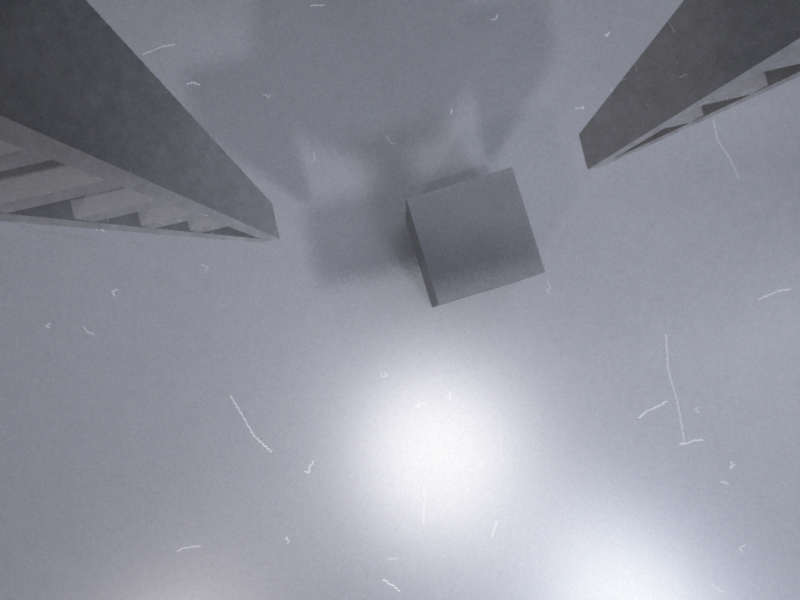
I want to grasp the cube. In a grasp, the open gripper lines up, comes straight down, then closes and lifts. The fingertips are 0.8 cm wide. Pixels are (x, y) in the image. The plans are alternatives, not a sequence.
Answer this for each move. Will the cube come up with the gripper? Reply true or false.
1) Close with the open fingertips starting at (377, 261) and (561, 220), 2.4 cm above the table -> true
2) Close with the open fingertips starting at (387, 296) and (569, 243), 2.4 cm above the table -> true
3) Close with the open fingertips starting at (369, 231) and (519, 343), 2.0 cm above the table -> false
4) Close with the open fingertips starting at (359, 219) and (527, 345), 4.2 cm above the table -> false
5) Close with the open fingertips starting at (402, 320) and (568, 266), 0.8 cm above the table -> true
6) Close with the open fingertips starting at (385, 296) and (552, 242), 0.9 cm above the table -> true
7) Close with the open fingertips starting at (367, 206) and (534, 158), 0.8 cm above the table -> false
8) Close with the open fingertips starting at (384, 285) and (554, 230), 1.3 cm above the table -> true
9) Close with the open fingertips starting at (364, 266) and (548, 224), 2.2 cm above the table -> true
